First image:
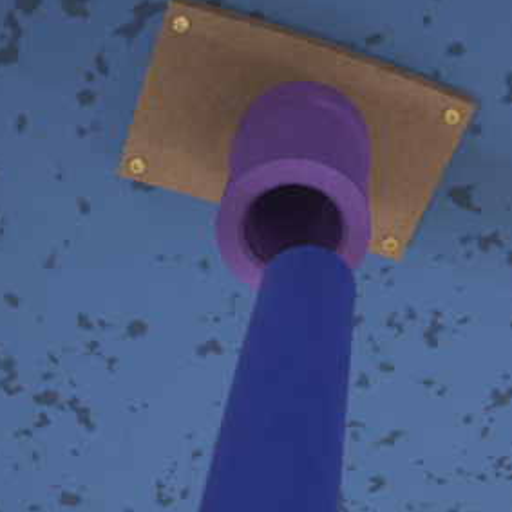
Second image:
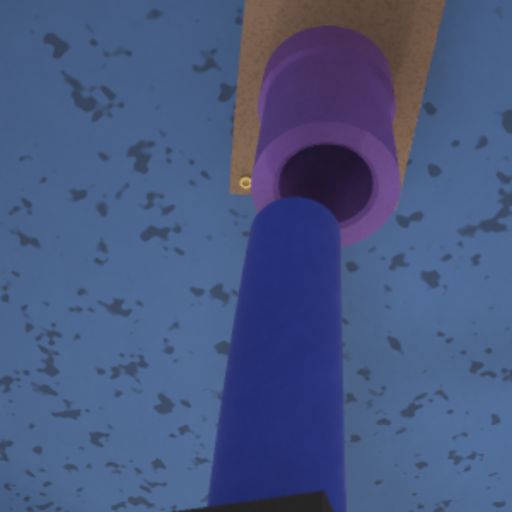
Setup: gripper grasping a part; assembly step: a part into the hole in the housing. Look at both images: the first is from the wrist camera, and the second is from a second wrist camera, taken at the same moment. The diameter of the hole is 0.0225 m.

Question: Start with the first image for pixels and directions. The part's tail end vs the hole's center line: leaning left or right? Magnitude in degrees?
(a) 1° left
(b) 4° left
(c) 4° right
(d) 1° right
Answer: b
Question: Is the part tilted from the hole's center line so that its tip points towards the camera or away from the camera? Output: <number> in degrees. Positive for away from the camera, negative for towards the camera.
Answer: 0
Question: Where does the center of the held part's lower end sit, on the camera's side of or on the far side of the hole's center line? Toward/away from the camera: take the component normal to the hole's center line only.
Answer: far side
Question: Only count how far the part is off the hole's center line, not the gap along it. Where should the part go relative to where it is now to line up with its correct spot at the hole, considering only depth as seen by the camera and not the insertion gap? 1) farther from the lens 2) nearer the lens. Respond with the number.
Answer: 2
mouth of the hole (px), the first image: (292, 231)
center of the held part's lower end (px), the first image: (308, 288)
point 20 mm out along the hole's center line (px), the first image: (289, 271)
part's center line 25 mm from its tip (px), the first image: (297, 349)
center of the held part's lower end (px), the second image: (295, 237)
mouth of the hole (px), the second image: (325, 188)
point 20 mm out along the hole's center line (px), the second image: (325, 234)
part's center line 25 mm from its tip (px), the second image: (289, 299)
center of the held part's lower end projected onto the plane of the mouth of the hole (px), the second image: (296, 207)
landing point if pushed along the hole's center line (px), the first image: (309, 261)
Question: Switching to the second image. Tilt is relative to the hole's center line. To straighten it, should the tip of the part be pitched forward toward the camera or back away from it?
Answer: The tip should be pitched forward toward the camera.
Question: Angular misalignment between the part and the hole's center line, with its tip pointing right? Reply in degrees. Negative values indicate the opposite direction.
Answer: 1
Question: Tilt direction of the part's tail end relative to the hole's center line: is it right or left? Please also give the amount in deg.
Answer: 1° left
